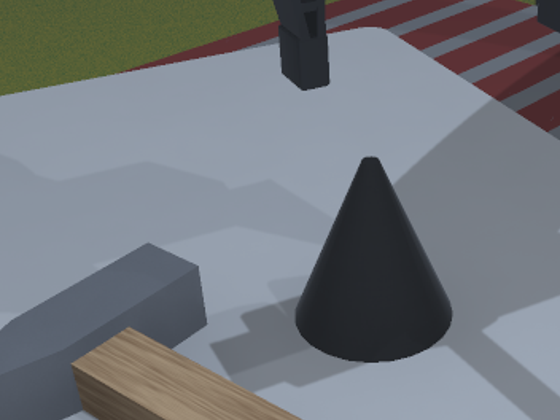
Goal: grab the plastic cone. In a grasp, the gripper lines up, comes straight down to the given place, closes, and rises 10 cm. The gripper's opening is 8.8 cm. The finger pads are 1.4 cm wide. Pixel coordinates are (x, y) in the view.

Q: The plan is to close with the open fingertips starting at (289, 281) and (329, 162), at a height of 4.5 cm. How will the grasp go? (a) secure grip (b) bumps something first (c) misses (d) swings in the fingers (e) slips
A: c
